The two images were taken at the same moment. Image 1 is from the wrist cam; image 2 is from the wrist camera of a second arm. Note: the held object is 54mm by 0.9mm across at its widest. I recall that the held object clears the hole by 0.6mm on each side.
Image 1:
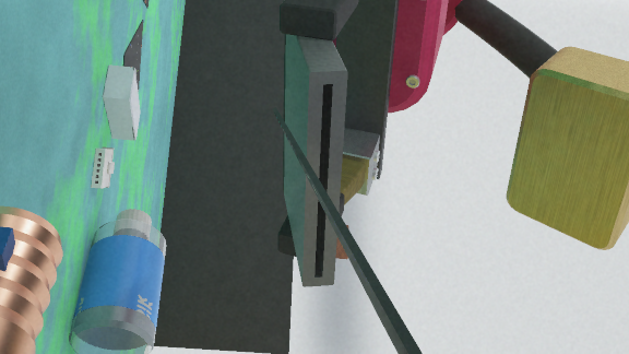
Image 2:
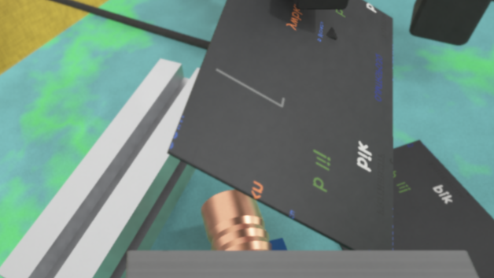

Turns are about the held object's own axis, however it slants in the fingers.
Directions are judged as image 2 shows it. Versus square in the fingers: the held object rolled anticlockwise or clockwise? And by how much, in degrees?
27 deg clockwise
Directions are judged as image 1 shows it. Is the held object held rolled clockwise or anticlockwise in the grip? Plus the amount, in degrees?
27 deg anticlockwise
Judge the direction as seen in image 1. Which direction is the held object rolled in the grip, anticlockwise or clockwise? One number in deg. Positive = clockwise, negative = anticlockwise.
-27
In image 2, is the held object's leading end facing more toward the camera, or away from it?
Toward
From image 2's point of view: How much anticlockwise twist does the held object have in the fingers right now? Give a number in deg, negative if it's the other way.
-27
